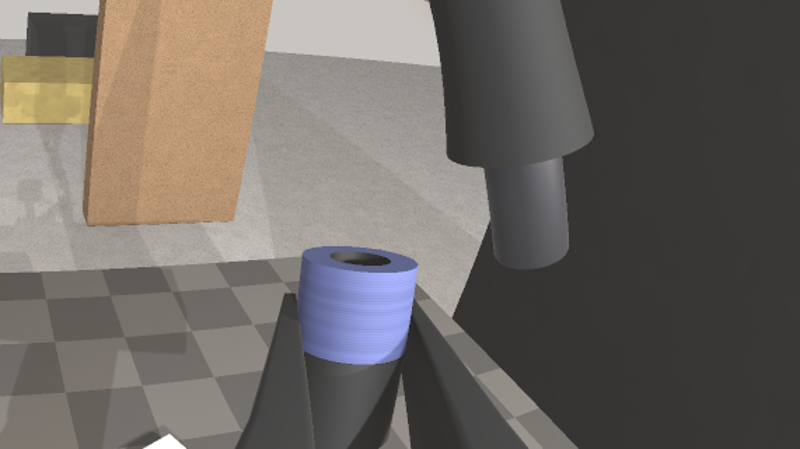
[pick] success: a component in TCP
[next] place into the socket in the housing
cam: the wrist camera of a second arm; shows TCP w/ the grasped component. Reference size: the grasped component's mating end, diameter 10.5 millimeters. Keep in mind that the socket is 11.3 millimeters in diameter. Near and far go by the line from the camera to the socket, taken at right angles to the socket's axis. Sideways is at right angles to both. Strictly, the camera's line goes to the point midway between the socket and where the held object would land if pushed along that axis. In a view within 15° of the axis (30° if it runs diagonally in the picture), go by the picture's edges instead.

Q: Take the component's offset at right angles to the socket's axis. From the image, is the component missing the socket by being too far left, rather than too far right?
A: No

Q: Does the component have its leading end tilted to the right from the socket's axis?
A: yes

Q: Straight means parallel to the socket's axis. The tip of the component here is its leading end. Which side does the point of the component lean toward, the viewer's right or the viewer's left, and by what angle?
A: The viewer's right, 14°

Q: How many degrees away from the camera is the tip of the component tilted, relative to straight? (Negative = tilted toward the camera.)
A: 15°

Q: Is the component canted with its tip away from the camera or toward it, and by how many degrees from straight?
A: Tip away from the camera, 15°

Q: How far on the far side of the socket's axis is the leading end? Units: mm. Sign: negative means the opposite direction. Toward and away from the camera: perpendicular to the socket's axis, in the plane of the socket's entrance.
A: -26

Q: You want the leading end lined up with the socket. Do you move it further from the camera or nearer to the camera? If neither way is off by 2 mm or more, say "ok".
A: further
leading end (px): (531, 251)
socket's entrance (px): (360, 258)
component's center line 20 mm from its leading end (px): (514, 104)
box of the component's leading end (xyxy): [496, 236, 567, 269]
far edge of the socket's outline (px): (364, 252)
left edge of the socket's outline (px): (329, 254)
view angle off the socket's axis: 78°
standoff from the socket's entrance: 9 mm
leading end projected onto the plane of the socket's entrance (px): (520, 317)
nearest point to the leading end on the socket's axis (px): (365, 208)
